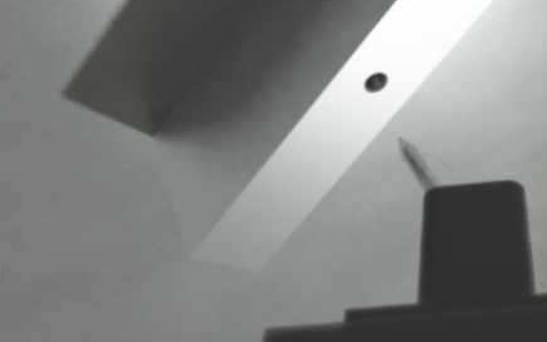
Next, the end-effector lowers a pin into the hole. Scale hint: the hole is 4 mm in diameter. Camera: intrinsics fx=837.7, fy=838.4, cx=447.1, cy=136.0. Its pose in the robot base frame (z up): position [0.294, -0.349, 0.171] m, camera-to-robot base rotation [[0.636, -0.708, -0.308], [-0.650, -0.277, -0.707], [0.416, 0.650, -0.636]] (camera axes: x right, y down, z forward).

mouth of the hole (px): (376, 82)
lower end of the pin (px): (399, 138)
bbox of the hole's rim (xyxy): [366, 73, 386, 91]
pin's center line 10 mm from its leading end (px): (420, 170)
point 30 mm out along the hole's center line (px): (443, 195)
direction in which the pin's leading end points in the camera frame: [-0.39, -0.52, 0.76]
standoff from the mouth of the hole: 0.0151 m
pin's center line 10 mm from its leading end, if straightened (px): (422, 177)
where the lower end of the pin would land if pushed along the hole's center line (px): (368, 84)
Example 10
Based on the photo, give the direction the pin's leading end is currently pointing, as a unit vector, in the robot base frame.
[-0.11, -0.15, -0.98]
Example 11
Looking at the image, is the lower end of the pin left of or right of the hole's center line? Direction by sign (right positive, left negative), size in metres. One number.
-0.0014
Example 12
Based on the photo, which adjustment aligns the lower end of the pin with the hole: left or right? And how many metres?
0.0014 m right
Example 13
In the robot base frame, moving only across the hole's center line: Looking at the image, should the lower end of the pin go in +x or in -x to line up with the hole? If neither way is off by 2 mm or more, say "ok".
ok
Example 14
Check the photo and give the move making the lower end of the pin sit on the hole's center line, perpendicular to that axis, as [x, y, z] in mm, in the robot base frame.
[1.1, -1.1, 0.0]
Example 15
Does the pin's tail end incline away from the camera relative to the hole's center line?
no
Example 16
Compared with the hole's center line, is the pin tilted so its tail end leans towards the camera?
yes
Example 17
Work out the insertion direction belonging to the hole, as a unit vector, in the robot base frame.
[0.00, 0.00, -1.00]
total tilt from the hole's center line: 11°
